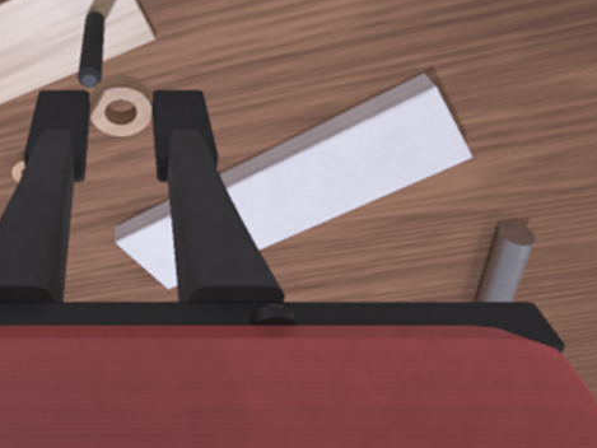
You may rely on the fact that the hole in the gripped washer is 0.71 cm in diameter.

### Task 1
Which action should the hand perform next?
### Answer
Shift the gripped washer 7.6 mm to the left and 4.4 mm away from the viewer. Then push it straight on.
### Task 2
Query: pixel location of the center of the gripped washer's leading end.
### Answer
(120,98)
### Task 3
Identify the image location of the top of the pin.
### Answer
(89,80)
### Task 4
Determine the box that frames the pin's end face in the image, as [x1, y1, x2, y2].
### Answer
[82, 74, 96, 86]
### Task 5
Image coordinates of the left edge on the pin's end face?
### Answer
(82,80)
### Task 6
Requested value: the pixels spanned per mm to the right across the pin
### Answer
4.0
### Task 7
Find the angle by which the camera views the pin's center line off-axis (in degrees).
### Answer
36°
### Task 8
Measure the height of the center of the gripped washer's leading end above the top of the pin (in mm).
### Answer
12.4 mm
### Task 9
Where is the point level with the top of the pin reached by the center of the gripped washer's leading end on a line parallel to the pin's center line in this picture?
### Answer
(120,67)
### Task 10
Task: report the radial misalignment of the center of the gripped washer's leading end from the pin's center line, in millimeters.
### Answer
8.8 mm
